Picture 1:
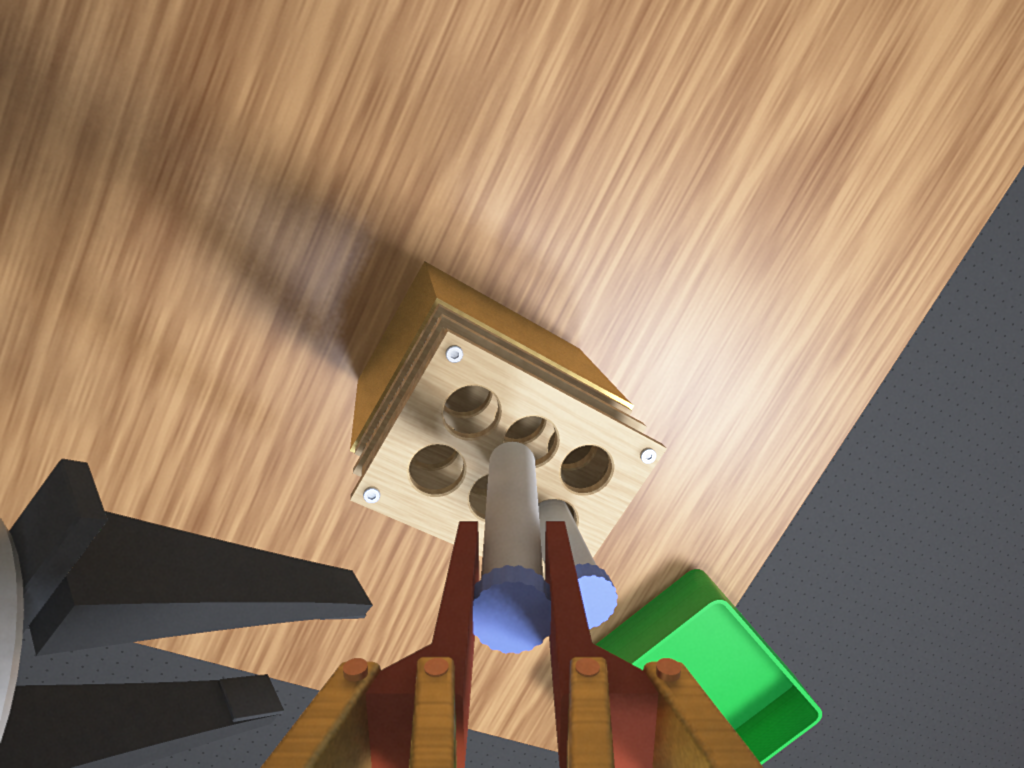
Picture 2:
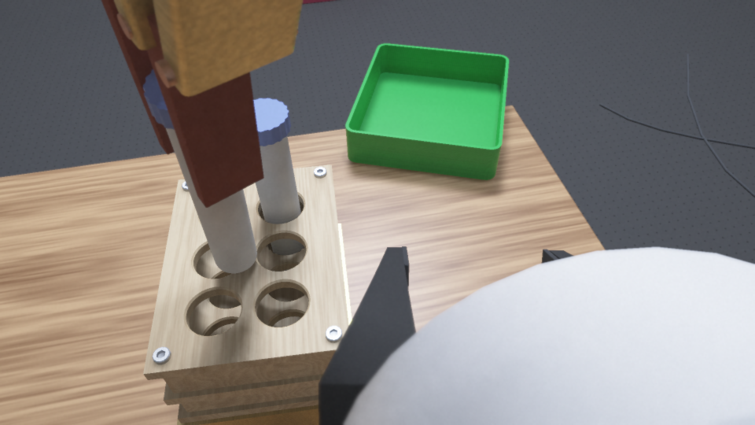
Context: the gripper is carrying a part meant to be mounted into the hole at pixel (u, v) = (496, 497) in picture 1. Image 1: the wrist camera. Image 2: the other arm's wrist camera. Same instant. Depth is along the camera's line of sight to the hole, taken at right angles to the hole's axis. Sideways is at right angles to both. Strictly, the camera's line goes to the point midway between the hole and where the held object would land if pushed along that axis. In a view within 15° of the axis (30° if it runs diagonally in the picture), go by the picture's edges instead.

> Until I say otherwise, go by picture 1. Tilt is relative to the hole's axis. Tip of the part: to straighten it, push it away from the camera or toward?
Toward

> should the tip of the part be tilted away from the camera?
no

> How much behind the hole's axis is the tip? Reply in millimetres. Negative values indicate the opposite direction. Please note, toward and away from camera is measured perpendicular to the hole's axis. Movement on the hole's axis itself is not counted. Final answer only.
-14.0

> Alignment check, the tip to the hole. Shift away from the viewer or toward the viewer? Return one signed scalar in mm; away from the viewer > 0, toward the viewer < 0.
14.0

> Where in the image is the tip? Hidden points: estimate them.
(512, 461)

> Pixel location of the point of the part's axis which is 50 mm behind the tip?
(512, 536)

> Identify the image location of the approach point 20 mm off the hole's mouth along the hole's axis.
(505, 526)

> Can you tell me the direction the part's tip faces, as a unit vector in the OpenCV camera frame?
[0.00, -0.31, 0.95]

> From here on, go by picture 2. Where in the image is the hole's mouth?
(281, 250)

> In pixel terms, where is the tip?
(236, 255)

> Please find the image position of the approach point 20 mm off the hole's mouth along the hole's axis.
(273, 216)

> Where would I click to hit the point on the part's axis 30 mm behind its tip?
(223, 211)

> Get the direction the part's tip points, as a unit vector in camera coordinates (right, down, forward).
[-0.08, 0.56, 0.83]

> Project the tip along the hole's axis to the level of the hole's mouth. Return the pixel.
(238, 263)

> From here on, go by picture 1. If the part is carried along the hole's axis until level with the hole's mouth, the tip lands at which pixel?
(509, 456)

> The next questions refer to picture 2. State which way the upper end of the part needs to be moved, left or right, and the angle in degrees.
Left, 2.0 degrees

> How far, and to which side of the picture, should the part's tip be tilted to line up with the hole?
2.0° to the right
